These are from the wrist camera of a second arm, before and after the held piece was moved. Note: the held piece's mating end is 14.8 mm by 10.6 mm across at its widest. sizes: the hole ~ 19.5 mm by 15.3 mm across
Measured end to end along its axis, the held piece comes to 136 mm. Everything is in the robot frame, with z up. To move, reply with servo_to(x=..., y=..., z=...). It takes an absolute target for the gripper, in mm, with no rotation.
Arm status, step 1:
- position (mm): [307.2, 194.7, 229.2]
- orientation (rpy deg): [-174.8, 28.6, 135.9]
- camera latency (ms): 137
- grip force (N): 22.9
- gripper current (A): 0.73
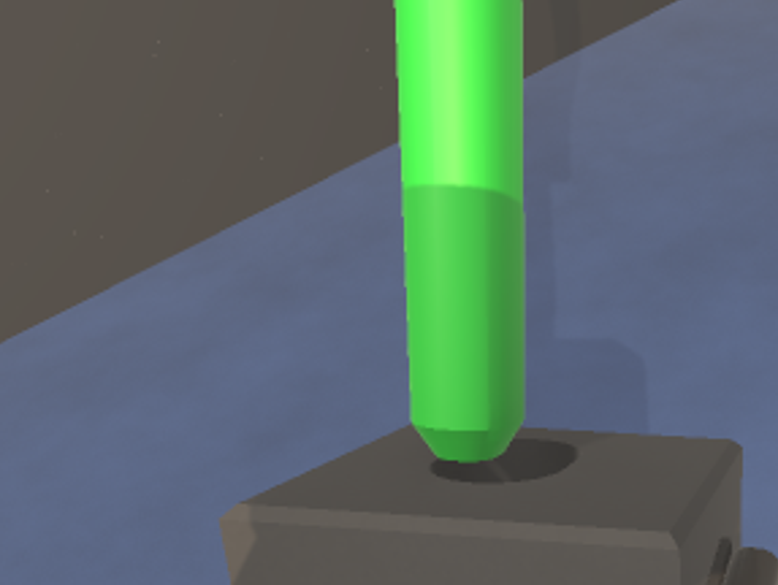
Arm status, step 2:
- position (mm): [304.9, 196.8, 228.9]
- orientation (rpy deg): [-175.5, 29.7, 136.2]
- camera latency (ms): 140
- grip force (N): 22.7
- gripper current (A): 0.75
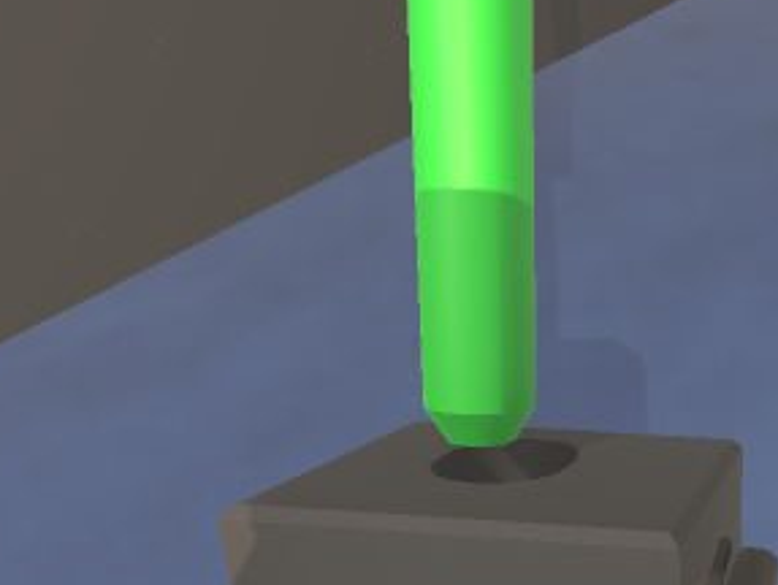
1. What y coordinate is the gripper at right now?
196.8
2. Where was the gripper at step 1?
[307.2, 194.7, 229.2]
